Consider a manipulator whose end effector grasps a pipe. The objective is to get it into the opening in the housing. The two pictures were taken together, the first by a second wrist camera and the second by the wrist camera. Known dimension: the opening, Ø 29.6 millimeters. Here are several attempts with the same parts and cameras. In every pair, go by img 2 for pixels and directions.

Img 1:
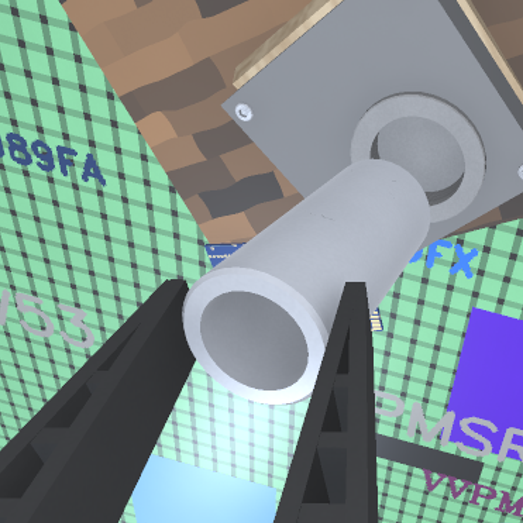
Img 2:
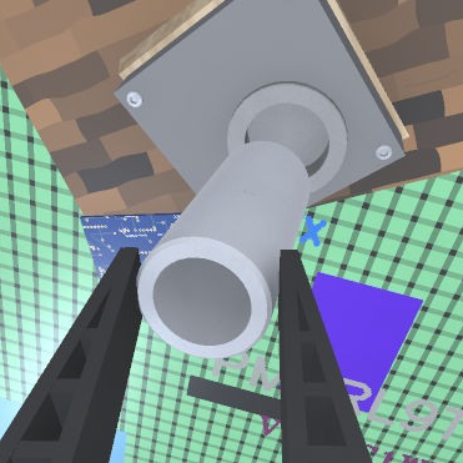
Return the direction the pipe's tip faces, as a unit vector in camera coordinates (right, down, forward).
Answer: [0.19, -0.50, 0.85]

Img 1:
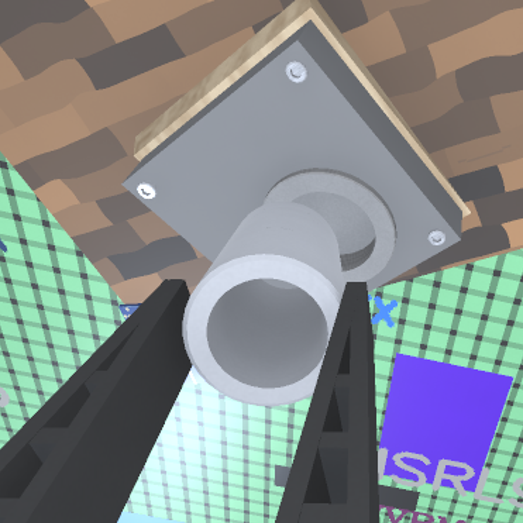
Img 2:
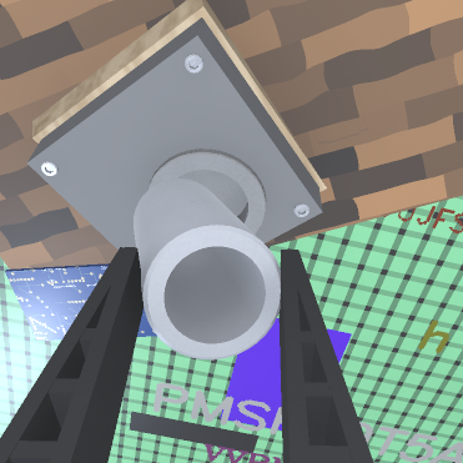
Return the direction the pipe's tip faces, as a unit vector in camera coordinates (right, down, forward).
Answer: [-0.22, -0.33, 0.92]

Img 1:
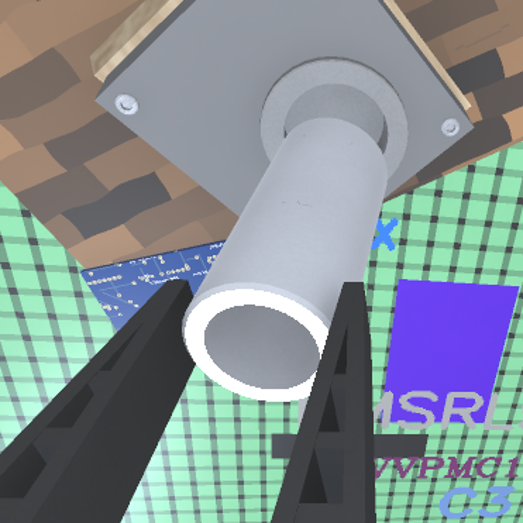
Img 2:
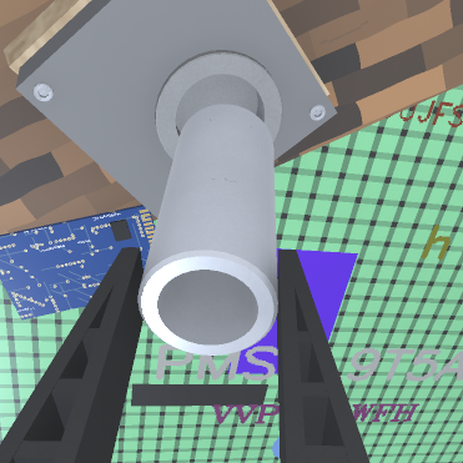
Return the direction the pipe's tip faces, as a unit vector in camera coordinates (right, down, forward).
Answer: [0.02, -0.65, 0.76]

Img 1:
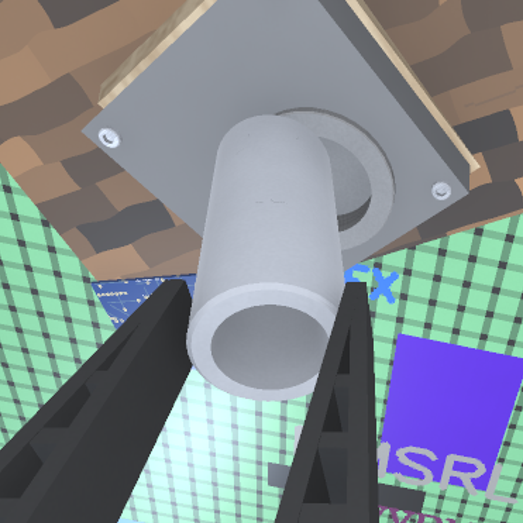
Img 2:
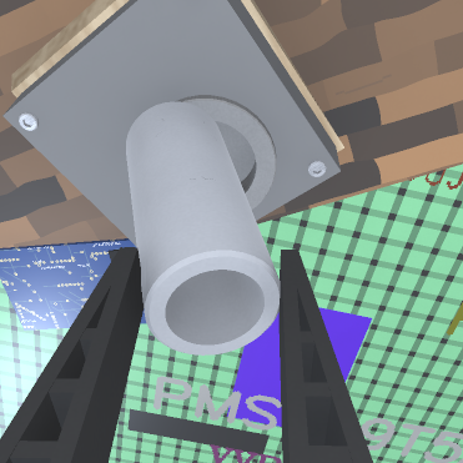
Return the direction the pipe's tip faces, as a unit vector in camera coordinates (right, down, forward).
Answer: [-0.22, -0.65, 0.73]

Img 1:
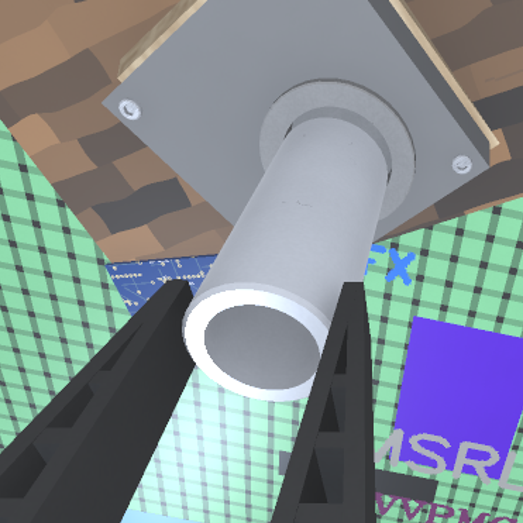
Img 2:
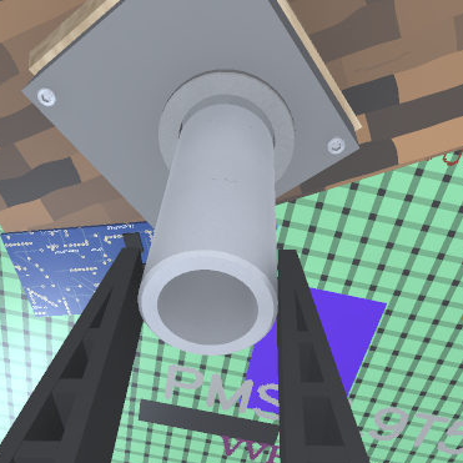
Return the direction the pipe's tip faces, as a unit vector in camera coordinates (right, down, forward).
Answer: [0.02, -0.65, 0.76]
